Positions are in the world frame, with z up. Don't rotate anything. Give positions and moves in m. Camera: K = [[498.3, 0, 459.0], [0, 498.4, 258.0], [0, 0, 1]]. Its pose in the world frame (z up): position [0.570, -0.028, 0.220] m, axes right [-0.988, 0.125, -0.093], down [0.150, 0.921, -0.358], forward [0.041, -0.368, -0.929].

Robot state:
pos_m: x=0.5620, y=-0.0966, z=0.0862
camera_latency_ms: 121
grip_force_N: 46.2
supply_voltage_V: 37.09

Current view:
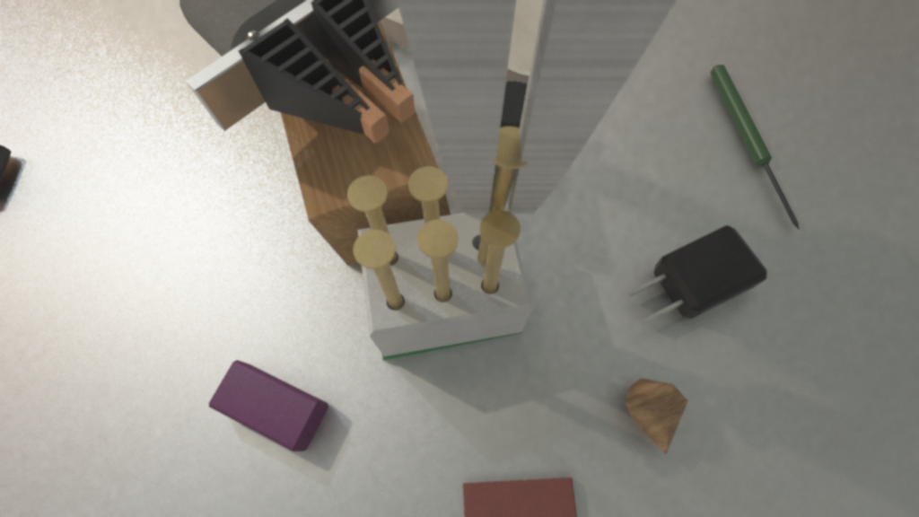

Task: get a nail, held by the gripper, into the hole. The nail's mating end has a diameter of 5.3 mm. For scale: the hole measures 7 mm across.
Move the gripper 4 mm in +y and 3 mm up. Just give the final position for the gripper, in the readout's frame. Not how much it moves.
x=0.5620, y=-0.0926, z=0.0892
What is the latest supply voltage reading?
37.09 V
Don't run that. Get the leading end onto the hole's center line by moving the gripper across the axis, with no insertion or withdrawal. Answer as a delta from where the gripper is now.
x=-0.0009, y=-0.0099, z=-0.0001
